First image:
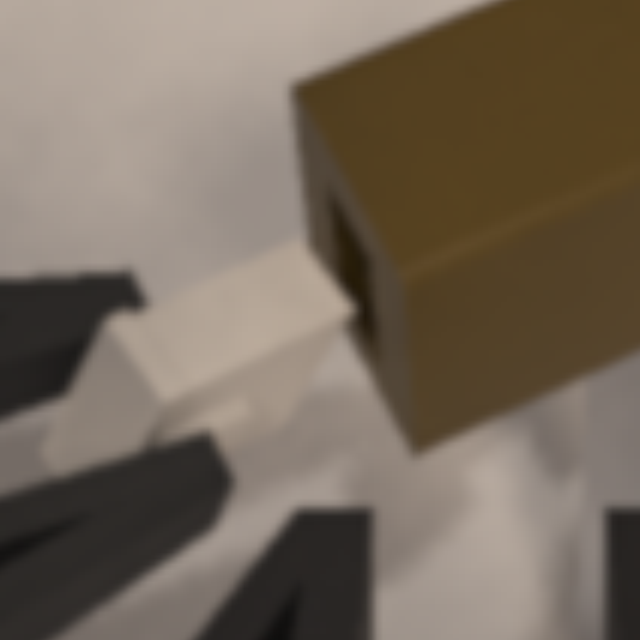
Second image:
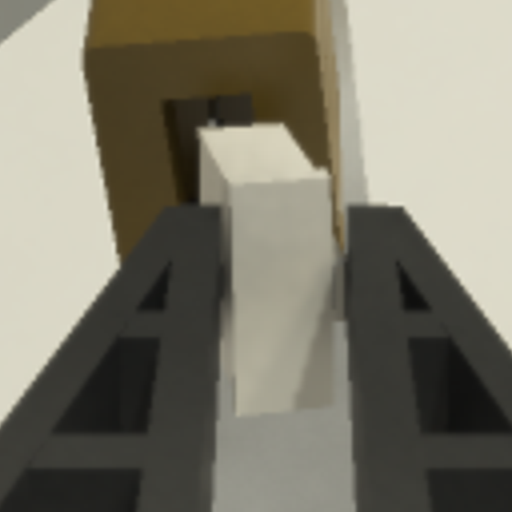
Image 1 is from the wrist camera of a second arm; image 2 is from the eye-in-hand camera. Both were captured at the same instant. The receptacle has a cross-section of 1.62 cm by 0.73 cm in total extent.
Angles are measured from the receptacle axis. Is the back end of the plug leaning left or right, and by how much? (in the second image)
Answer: Right, 10°
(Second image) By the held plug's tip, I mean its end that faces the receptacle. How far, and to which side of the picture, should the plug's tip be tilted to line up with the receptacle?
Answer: 10° to the right
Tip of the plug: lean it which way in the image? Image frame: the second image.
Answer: Right
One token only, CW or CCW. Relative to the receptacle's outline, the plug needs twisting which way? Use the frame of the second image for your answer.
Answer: CCW
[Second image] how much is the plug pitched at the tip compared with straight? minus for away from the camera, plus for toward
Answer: -23°
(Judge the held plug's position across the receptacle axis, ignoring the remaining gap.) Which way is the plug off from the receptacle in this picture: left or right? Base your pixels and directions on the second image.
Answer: right
